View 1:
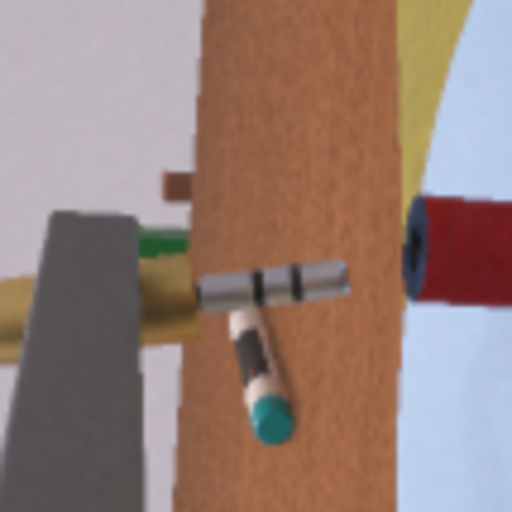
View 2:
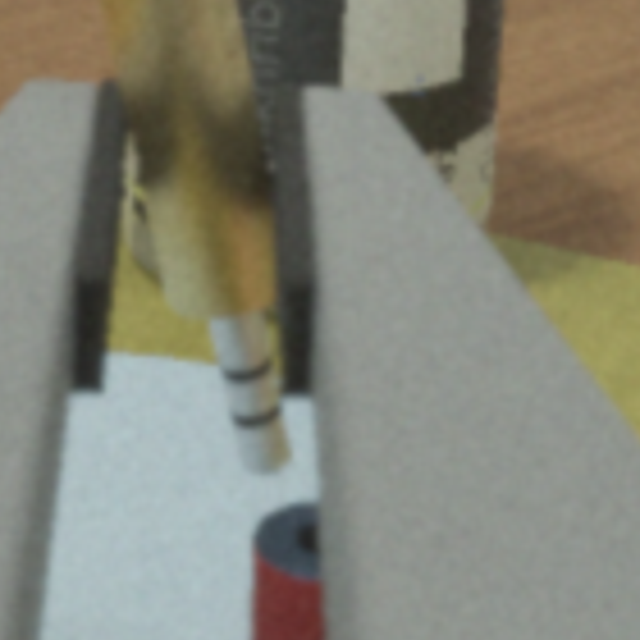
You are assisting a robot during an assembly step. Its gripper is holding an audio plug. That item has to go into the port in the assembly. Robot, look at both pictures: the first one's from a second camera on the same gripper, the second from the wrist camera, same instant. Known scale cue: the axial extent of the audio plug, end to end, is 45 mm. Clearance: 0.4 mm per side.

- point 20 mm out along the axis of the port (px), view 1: (195, 234)
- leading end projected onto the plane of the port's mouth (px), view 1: (406, 280)
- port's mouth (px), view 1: (415, 248)
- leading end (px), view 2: (268, 466)
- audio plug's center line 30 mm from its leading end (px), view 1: (27, 319)
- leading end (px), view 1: (346, 276)

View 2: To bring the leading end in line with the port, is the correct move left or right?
right

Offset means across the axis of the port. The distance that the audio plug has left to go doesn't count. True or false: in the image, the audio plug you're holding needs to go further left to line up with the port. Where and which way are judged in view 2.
False
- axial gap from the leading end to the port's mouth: 5.7 mm

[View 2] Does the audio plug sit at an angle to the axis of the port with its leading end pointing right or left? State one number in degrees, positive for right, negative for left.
12

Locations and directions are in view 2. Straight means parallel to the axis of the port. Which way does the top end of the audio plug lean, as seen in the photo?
Left
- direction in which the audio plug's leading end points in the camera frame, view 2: [0.17, 0.92, 0.36]
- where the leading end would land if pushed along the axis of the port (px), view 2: (265, 539)

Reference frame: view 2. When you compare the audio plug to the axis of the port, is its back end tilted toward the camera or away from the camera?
toward
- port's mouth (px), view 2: (325, 539)
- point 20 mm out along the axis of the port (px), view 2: (339, 273)
